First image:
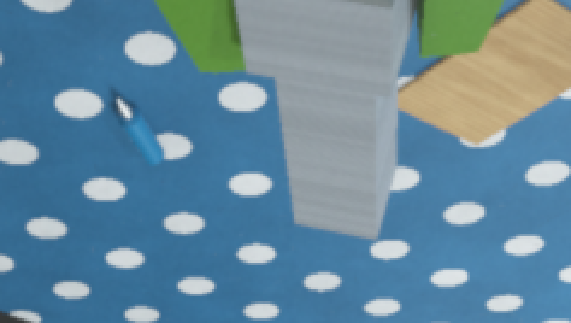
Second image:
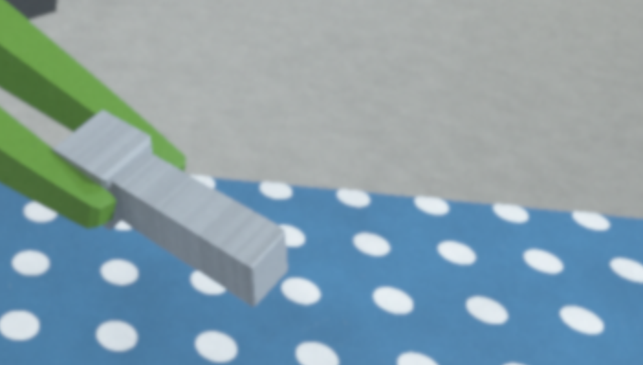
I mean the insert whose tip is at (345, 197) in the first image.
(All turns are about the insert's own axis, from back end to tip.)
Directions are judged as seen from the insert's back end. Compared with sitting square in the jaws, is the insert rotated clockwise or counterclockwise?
clockwise

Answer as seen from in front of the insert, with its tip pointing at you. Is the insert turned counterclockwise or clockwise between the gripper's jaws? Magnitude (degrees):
counterclockwise, 17°

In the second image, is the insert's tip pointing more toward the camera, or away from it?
toward

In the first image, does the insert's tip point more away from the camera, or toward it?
away

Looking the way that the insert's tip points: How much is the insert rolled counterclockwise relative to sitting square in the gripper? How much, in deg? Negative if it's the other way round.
-17

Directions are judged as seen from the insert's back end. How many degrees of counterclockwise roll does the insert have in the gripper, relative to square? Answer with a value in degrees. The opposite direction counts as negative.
-17
